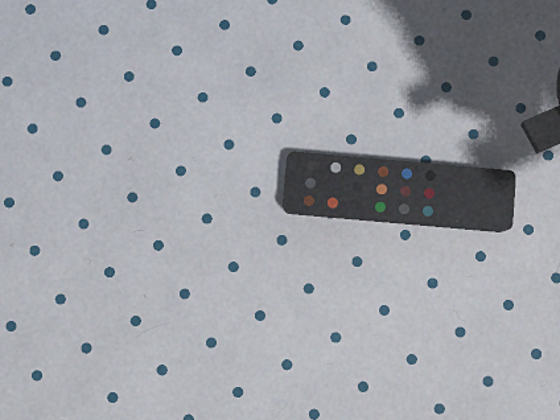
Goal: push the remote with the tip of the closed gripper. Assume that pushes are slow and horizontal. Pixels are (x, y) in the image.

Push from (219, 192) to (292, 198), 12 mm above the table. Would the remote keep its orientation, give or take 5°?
Yes.
